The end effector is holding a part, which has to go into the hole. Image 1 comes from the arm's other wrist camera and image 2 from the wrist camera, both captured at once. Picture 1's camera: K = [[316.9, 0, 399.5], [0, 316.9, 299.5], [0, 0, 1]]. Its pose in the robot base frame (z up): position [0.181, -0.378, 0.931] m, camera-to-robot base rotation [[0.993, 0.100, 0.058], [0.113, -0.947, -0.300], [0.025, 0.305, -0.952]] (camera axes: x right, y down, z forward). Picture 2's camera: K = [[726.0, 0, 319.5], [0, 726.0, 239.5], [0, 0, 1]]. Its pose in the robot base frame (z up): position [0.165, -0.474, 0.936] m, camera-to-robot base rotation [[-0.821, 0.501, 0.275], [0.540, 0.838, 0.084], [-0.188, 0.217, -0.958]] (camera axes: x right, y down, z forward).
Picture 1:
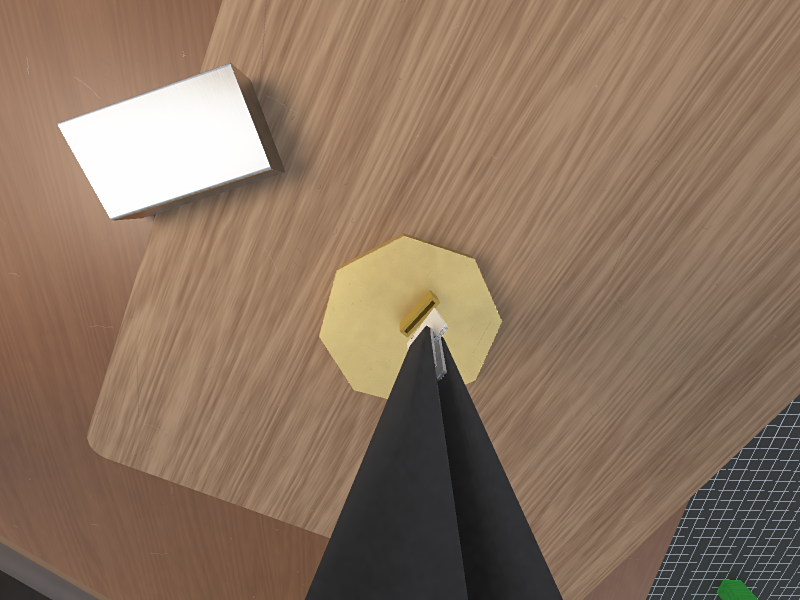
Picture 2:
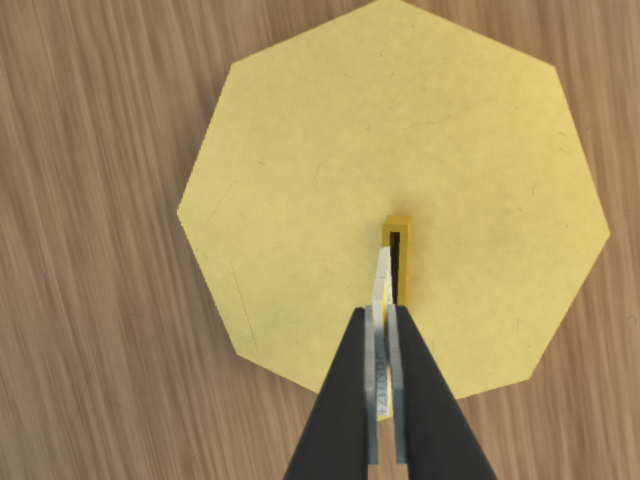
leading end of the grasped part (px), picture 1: (421, 326)
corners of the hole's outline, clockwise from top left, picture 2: (389, 231), (400, 232), (396, 326), (386, 326)
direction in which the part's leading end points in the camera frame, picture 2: [0.13, -0.31, 0.94]

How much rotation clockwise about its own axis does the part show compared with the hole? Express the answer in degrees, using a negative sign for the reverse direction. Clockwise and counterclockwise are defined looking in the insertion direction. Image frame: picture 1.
-4

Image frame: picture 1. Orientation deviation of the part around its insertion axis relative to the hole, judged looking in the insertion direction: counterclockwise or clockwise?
counterclockwise
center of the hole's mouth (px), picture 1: (419, 317)
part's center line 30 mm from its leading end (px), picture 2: (380, 355)
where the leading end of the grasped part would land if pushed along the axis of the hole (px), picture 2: (393, 279)
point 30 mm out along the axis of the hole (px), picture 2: (380, 318)
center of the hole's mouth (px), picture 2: (393, 279)
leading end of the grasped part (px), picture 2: (387, 295)
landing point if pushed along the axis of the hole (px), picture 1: (419, 317)
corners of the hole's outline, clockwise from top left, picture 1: (432, 300), (435, 303), (407, 333), (404, 331)

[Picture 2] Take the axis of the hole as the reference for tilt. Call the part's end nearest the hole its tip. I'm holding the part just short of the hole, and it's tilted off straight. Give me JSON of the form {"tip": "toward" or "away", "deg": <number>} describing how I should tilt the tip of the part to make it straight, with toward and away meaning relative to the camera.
{"tip": "away", "deg": 4}

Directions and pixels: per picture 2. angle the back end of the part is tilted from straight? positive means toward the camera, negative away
-4°
